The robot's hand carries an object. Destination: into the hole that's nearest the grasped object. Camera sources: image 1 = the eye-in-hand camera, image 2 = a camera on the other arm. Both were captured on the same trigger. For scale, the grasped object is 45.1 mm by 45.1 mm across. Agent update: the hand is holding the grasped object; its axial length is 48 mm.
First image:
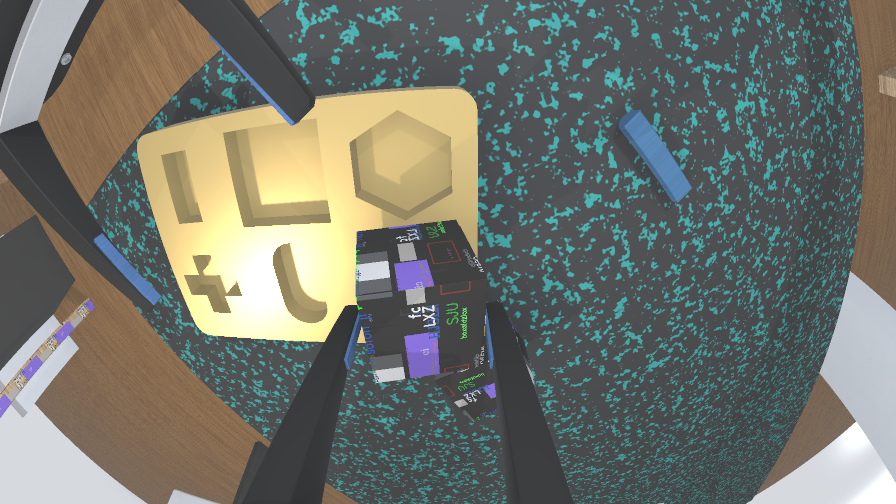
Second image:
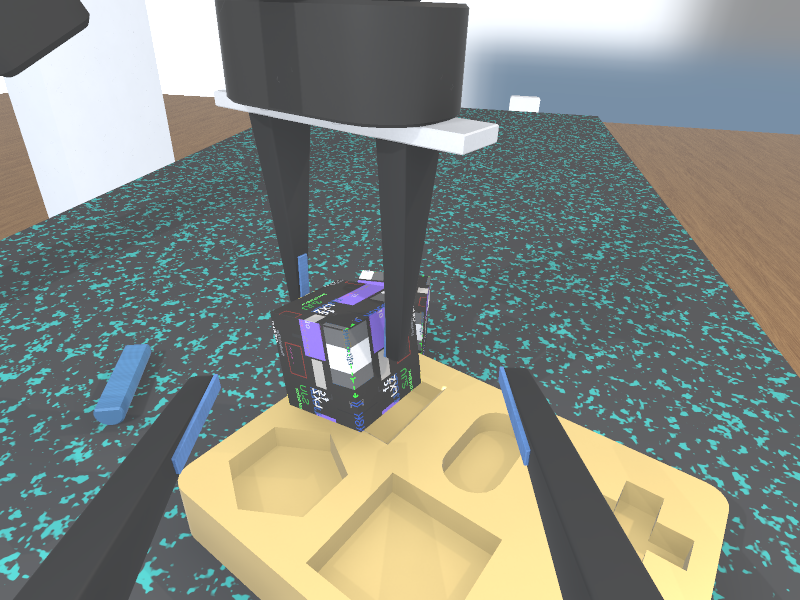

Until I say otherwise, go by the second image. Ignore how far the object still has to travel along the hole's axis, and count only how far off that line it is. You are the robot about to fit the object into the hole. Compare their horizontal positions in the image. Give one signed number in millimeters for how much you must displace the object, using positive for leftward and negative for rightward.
-11.0 mm
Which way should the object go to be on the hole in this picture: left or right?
right
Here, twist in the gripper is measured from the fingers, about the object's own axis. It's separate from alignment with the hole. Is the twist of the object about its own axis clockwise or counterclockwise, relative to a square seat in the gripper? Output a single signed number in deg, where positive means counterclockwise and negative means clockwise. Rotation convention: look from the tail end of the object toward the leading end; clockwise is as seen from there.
0
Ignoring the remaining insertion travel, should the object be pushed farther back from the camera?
Yes.
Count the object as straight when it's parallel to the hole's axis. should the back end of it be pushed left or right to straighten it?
right
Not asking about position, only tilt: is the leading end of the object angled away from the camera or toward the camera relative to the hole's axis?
toward
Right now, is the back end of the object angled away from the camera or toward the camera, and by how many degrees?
Away from the camera, 9 degrees
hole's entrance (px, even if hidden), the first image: [411, 284]
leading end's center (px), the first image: [410, 267]
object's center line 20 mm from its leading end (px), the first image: [416, 292]
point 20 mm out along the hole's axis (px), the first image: [407, 308]
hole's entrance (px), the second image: [378, 392]
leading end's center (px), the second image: [356, 393]
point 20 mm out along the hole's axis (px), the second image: [379, 360]
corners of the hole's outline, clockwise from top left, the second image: [312, 397], [371, 353], [442, 387], [387, 440]
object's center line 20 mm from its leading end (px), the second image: [350, 356]
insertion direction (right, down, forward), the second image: [-0.03, 0.87, 0.49]
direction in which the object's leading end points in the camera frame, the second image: [0.11, 0.93, 0.35]
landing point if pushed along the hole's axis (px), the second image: [356, 406]
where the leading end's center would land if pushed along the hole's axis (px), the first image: [412, 259]
